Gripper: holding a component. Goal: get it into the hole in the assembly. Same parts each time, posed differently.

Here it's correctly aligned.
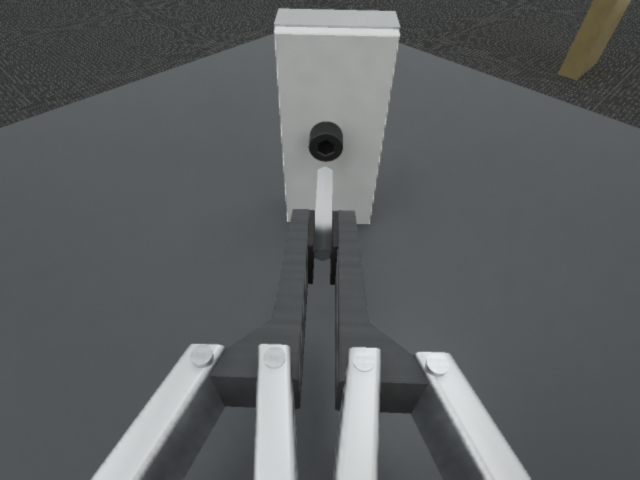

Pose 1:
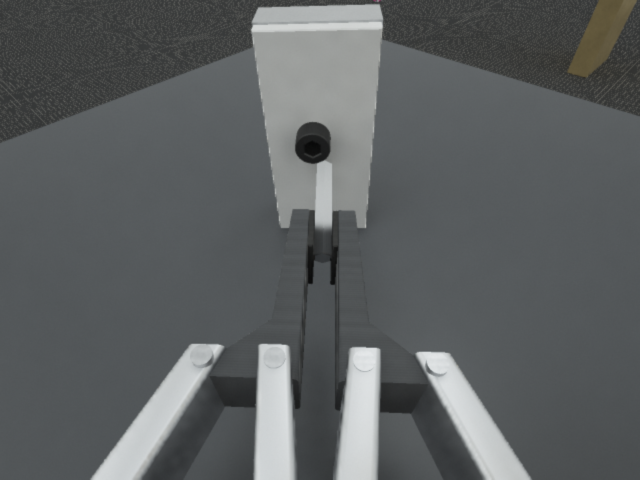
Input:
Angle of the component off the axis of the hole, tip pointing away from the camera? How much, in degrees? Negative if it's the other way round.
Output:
-7
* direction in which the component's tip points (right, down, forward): [0.03, -0.81, 0.58]

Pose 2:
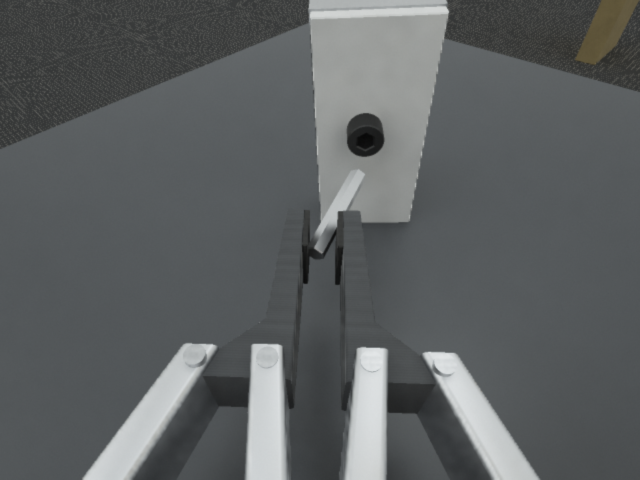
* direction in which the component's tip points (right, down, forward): [0.39, -0.70, 0.60]

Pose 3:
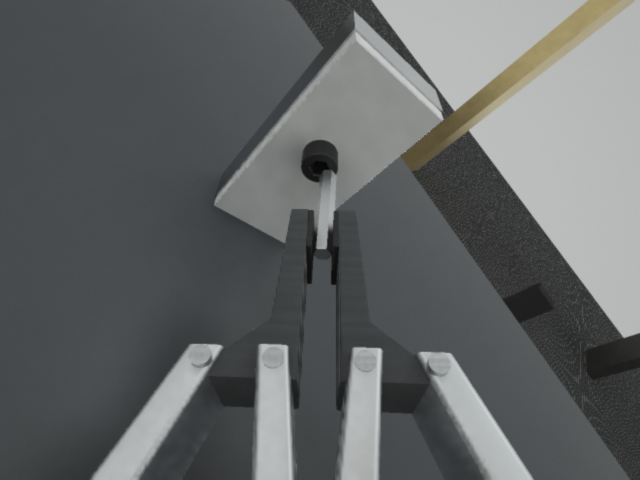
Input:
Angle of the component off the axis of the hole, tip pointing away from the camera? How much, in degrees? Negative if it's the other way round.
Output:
+3
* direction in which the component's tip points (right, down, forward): [0.06, -0.71, 0.70]
